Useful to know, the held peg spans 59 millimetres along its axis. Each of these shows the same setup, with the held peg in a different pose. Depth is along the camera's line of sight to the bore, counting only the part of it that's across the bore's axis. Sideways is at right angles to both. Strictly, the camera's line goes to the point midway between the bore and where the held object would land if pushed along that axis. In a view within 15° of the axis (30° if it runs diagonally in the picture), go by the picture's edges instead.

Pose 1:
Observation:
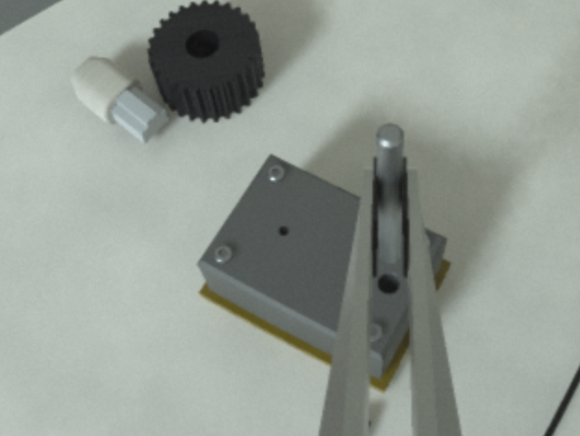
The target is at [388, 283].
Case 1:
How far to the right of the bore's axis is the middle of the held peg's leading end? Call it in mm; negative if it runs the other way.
0

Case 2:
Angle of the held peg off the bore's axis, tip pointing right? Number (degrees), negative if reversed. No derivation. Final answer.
2

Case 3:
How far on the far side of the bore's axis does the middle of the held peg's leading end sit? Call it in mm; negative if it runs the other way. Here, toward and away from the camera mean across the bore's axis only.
3
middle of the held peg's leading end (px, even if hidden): [390, 255]
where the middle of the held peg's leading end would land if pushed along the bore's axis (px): [388, 271]

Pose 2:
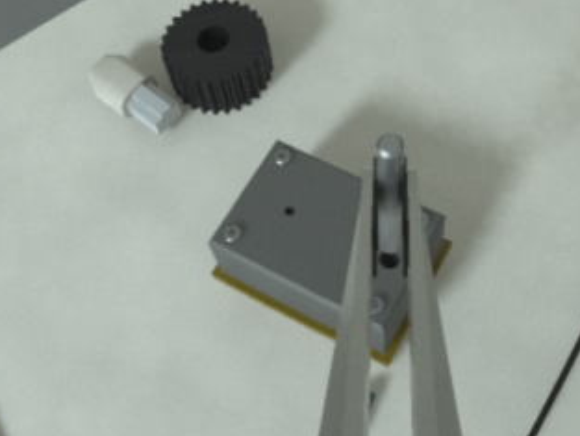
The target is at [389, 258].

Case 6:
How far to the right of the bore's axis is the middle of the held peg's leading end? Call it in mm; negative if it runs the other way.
0

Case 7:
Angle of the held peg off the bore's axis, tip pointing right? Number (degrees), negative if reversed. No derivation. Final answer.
0

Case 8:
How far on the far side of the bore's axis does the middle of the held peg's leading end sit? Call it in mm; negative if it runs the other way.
-4
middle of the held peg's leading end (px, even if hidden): [390, 244]
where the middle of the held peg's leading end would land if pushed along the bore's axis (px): [390, 271]

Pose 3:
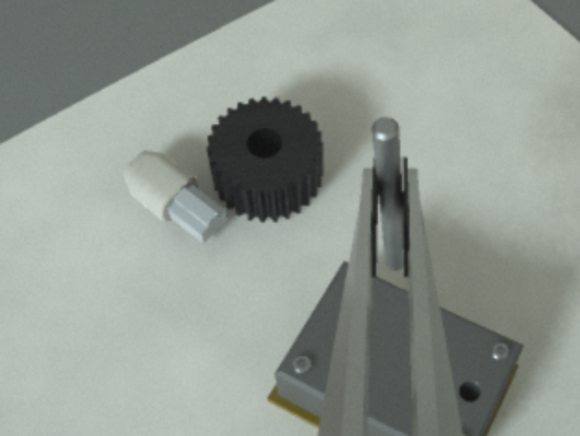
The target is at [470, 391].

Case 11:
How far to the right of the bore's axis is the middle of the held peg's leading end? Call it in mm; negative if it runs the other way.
-29

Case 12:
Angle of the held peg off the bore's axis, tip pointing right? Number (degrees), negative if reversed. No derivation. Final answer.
6

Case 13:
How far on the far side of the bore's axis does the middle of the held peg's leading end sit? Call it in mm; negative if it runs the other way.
18
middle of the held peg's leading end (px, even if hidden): [395, 262]
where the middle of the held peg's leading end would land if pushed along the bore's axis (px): [389, 300]

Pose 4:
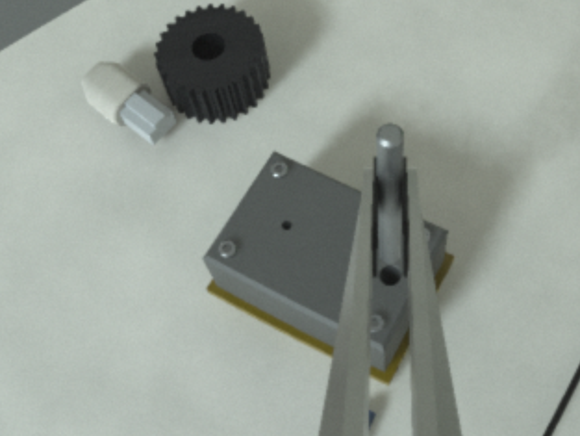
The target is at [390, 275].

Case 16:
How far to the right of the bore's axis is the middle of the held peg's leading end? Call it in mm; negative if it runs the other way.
0

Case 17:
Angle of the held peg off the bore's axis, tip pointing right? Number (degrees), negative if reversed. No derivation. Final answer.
0

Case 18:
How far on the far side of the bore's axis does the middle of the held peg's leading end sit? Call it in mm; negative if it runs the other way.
0
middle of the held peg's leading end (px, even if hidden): [390, 255]
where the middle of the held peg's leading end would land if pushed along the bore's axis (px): [390, 275]

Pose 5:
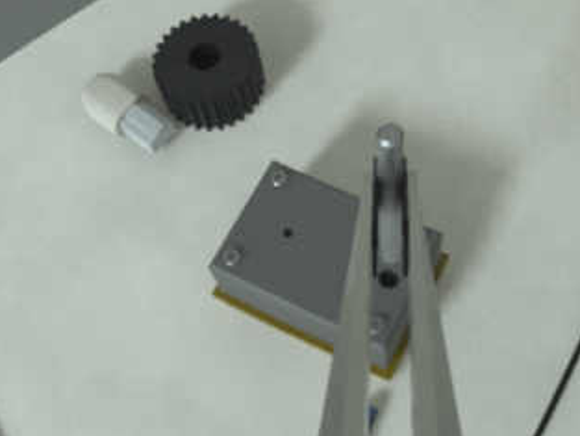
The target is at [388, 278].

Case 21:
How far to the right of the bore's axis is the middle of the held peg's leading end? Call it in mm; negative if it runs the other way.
0

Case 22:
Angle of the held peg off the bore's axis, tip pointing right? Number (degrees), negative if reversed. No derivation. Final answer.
0

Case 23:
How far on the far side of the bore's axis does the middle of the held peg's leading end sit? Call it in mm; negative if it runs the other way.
-2
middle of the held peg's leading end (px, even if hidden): [390, 255]
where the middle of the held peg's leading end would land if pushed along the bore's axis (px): [390, 284]

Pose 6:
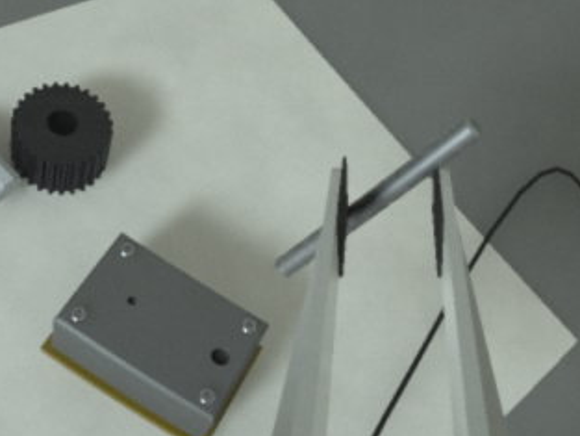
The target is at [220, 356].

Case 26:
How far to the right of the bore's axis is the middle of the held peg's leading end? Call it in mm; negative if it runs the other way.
2

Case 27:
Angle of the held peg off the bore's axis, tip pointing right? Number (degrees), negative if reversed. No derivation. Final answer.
-18

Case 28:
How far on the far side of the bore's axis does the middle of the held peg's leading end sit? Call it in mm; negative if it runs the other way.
-3
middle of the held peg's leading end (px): [281, 268]
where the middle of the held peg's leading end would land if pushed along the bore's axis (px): [221, 367]

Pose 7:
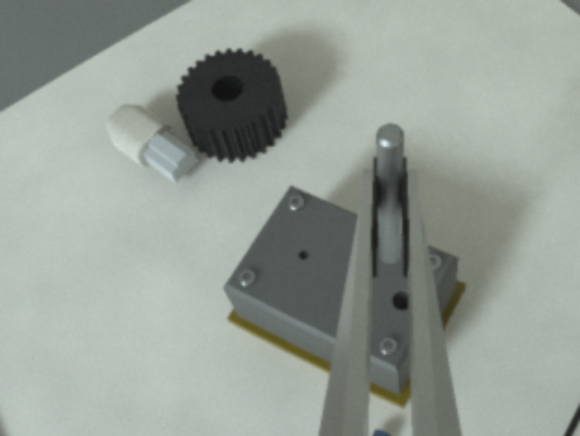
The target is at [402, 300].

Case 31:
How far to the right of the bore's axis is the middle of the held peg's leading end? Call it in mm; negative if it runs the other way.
-3

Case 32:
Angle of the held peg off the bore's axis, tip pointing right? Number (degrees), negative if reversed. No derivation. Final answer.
-2

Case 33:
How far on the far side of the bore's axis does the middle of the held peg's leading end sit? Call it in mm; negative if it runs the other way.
2
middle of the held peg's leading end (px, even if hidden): [390, 255]
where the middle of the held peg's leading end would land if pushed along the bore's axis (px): [393, 295]

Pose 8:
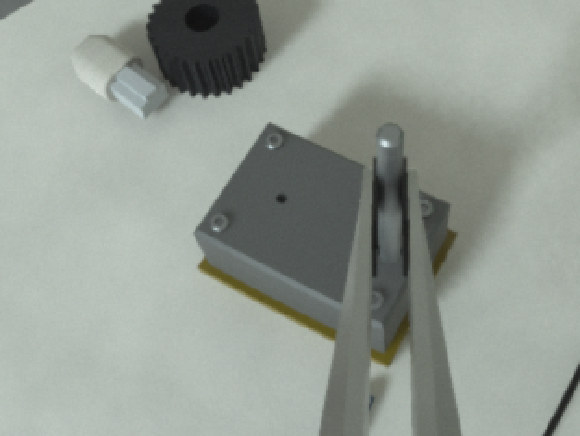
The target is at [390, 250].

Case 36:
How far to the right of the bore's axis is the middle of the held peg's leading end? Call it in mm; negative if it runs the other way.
0

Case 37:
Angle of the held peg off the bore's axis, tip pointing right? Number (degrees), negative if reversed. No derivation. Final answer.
0

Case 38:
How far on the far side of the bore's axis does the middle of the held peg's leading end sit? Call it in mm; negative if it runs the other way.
-2
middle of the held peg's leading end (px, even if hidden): [390, 255]
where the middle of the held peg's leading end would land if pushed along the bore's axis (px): [390, 257]
